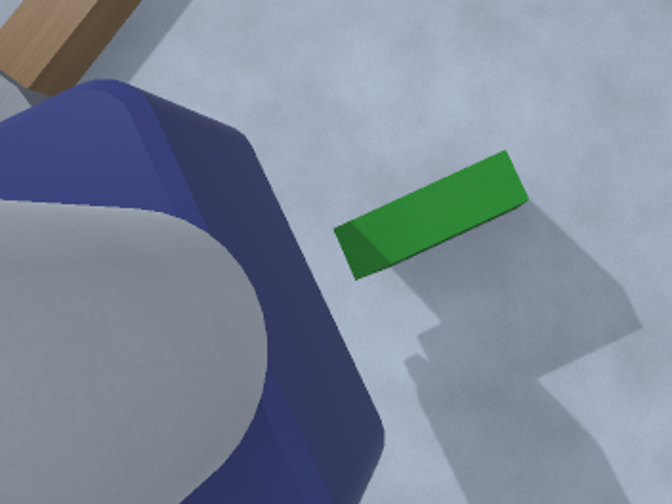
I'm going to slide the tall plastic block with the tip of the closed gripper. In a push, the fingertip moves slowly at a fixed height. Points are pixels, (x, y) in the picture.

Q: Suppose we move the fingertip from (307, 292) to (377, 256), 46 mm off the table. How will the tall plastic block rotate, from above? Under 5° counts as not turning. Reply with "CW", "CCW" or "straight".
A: straight
